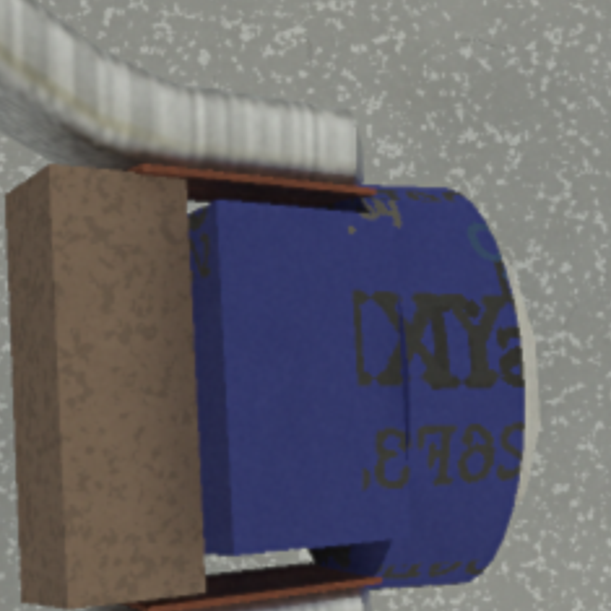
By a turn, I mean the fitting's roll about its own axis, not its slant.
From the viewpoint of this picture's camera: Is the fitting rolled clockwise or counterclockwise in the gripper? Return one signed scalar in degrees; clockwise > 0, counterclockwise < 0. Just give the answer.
-4.5
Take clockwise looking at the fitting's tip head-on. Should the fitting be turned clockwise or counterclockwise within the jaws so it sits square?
Counterclockwise
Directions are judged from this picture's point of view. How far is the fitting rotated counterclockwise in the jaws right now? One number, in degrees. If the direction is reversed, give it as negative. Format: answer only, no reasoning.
4.5
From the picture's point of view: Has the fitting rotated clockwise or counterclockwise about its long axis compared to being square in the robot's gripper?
Counterclockwise
